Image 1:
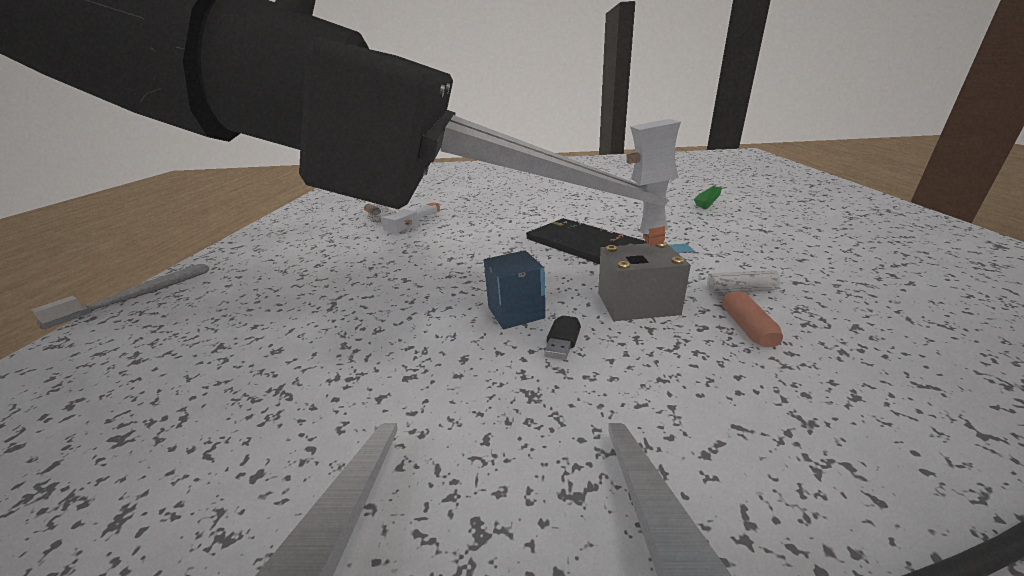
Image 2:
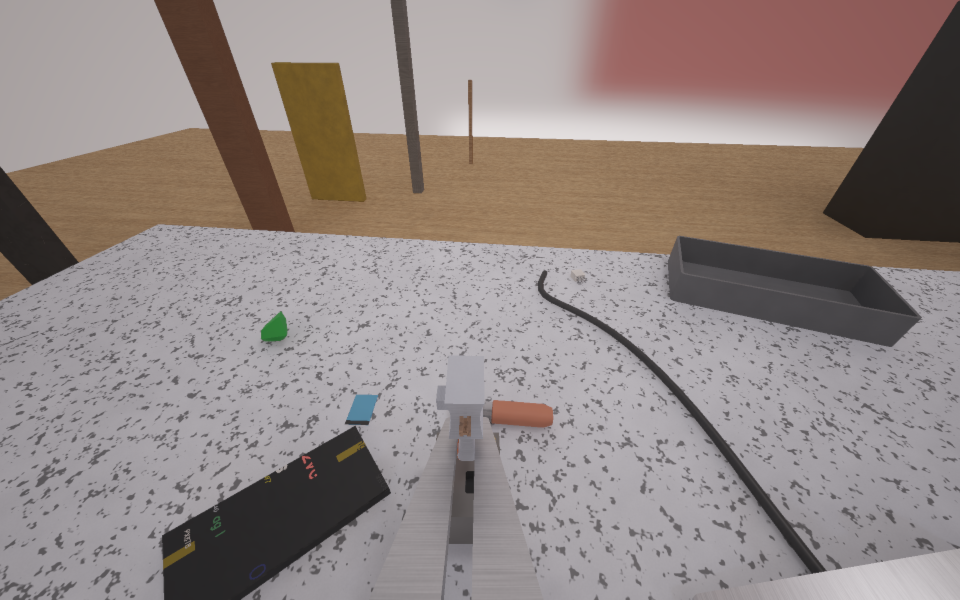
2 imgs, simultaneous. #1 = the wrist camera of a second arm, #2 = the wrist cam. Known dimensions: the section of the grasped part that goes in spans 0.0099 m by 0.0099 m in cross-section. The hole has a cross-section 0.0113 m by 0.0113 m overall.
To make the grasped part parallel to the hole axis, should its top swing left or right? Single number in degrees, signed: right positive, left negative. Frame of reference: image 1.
6
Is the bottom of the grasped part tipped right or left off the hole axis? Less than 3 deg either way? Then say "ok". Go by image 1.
right
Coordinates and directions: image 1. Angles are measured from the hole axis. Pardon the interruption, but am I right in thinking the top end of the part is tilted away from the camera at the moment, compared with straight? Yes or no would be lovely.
No
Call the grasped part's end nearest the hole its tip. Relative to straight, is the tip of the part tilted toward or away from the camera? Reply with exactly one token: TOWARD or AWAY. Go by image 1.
AWAY
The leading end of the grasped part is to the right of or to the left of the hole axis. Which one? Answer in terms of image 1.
right
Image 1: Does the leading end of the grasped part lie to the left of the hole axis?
no
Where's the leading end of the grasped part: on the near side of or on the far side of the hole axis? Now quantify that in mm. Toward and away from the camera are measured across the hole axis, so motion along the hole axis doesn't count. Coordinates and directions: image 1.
8.5 mm to the far side
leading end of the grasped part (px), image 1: [653, 242]
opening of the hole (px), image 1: [636, 259]
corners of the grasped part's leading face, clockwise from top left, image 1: [645, 241], [657, 239], [662, 243], [650, 245]
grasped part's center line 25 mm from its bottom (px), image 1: [654, 203]
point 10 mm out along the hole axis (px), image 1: [638, 244]
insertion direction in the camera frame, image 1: [0.05, 0.87, 0.49]
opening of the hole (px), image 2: [476, 481]
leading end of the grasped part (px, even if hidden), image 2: [467, 451]
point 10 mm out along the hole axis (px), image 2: [476, 472]
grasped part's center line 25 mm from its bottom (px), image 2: [467, 429]
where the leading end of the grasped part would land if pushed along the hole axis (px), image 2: [468, 460]
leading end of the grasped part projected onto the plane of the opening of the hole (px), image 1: [652, 255]
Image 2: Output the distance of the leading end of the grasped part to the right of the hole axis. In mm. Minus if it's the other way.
-4.0
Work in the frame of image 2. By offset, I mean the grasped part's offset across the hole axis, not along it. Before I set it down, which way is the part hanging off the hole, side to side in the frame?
Left
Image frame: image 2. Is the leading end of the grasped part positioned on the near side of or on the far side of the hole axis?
far side
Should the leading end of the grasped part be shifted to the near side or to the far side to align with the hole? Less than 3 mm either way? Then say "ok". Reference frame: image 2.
near side
